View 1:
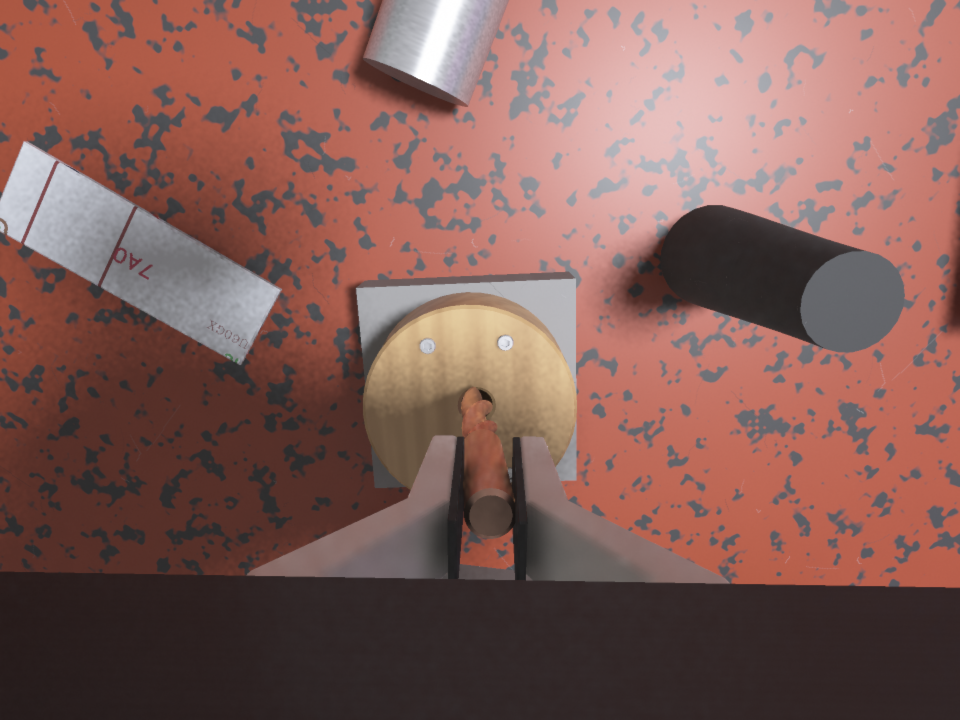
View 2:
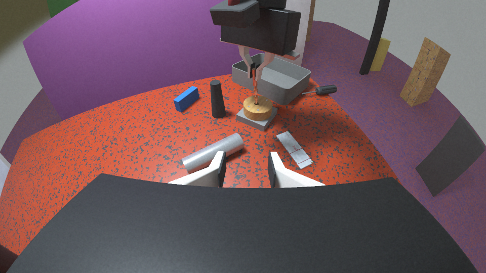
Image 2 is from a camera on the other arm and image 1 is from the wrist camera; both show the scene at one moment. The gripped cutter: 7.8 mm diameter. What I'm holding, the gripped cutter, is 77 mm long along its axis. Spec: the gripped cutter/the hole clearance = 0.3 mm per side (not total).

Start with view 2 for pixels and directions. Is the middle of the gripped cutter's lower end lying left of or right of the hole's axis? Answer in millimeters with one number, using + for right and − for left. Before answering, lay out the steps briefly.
Leading end at [256, 103], hole at [256, 103]
Gap along the axis ≈ 2.9 mm
Pushed straight in, it lands at [256, 104]
Its miss has a component of 0.5 px left
Scale that way ≈ 0.51 px/mm
Offset = 0.5 / 0.51 = 1.0 mm
So: -1.0
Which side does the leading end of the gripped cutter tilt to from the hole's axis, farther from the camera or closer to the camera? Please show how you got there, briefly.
If it were straight, the gripped cutter would be seen about 53° from end-on
It's seen about 48° from end-on
Its rear end leans 53 - 48 = 5° closer to the camera, so its leading end points farther from the camera
So: farther
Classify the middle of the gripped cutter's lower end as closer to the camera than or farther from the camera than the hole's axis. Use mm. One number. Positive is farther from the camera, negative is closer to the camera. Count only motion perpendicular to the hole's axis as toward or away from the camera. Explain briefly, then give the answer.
View 2: leading end at [256, 103], hole at [256, 103]
View 1: leading end at [475, 400], hole at [476, 405]
Let g be the gap along the axis, d the offset away from view 2's camera, and s the offset to the right in view 2
s ≈ -0.9 mm
In view 2 it looks 1.0 mm out along the axis: 0.79 g + 0.61 d = 1.0
In view 1 it looks -1.2 mm out along the axis: 0.33 g + 0.82 d + 0.47 s = -1.2
Solving: g = 2.9 mm, d = -2.1 mm
So: -2.1
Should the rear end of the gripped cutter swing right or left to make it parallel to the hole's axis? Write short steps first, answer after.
Leading end at [256, 103]
50 mm back along its center line: [255, 81]
If it were straight, that would be at [257, 80]
The difference has a component of 2.4 px left
At about 0.57 px/mm, that's 2.4 / 0.57 = 4.2 mm
Its rear end leans asin(4.2 / 50) = 5° that way, so its leading end points right
So: right
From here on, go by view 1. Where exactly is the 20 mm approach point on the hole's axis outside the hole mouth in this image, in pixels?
[476, 433]
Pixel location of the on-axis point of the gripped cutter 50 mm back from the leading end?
[483, 459]
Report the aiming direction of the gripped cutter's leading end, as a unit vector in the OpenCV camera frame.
[-0.03, -0.16, 0.99]
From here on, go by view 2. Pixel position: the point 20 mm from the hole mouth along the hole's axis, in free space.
[257, 95]
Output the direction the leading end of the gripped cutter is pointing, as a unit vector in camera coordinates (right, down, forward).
[0.09, 0.62, 0.78]
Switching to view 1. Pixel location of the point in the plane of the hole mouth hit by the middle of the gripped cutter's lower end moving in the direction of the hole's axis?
[476, 397]
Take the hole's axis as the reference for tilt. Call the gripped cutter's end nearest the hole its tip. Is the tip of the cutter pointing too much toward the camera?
No
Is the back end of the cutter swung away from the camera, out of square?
No
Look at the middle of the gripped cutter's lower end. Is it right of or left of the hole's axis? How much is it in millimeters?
left, 0.2 mm
